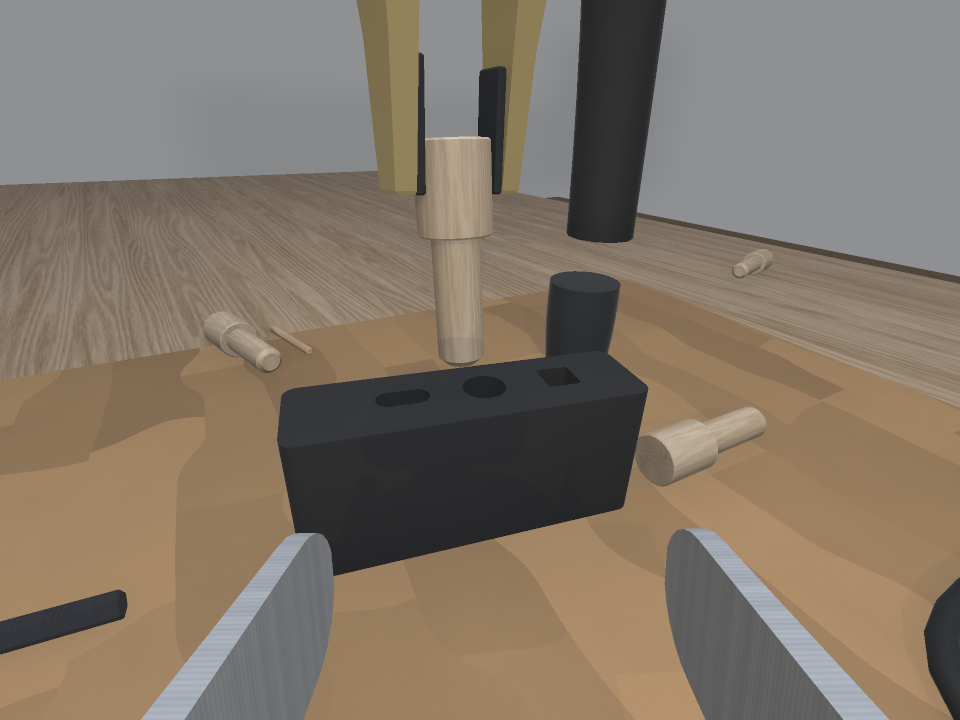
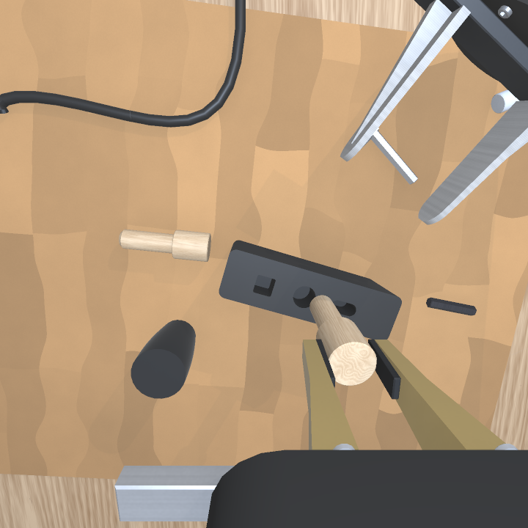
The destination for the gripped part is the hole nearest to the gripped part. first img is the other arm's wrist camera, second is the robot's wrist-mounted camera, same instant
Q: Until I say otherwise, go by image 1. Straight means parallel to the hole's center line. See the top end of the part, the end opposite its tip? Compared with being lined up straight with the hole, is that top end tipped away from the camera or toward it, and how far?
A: Away from the camera, 4.6 degrees.

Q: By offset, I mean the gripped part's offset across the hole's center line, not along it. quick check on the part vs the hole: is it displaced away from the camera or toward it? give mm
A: toward the camera, 3.0 mm

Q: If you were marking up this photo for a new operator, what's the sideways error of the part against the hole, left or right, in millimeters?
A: Left, 6.8 mm

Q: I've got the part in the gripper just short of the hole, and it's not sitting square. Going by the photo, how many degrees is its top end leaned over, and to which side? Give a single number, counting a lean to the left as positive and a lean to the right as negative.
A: 3.3°
